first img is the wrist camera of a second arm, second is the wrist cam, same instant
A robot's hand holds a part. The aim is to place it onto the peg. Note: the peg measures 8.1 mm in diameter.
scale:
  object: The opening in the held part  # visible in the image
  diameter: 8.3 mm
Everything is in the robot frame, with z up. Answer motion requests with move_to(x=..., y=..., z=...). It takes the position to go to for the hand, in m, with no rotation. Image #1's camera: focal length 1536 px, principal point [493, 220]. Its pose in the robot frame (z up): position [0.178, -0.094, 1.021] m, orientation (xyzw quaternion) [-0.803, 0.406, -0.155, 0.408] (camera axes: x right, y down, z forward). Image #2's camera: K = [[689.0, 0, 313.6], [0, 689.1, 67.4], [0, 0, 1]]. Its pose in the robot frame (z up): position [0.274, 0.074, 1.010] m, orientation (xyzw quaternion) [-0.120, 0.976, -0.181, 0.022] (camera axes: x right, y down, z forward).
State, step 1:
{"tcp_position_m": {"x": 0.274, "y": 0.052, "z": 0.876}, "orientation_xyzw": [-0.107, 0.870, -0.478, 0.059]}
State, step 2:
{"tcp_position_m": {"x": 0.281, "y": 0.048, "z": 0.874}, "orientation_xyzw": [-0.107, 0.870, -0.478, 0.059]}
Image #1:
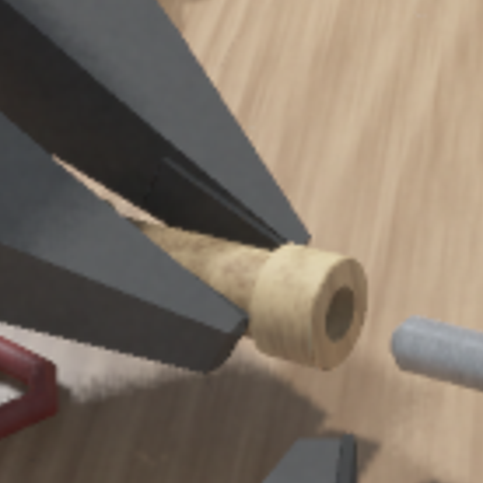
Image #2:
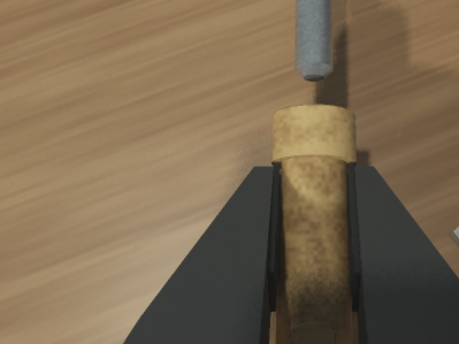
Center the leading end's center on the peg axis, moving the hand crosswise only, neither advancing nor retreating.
move_to(x=0.281, y=0.048, z=0.872)
